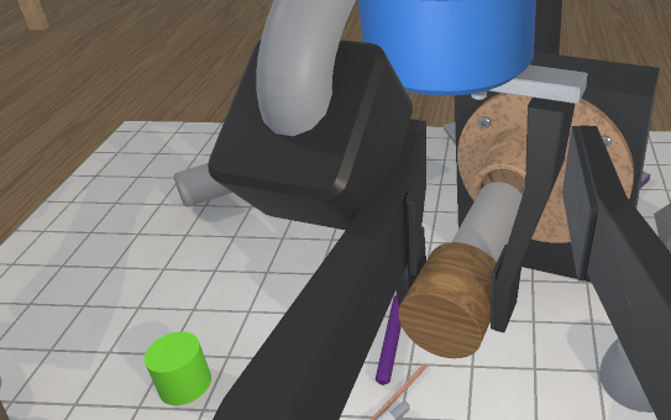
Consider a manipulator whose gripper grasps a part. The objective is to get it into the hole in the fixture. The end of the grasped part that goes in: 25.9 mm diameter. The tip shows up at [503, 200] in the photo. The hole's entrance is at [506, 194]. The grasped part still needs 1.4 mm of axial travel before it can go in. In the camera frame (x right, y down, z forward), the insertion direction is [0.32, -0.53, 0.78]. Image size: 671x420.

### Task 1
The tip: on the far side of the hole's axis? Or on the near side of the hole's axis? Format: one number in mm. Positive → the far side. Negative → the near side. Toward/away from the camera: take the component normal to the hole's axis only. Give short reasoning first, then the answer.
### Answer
Tip at [503, 200], hole at [506, 194]
Gap along the axis ≈ 1.4 mm
Pushed straight in, it lands at [503, 199]
Its miss has a component of 5.3 px to the far side
Scale that way ≈ 1.47 px/mm
Offset = 5.3 / 1.47 = 3.6 mm
Answer: 3.6

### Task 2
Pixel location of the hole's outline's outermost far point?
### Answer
[496, 213]

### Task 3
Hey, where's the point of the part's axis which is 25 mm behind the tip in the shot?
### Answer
[488, 229]

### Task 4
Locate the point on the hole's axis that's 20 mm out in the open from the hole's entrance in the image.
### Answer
[494, 217]

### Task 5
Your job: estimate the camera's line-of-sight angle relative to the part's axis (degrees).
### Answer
40

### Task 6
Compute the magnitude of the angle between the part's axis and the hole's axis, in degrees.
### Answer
0
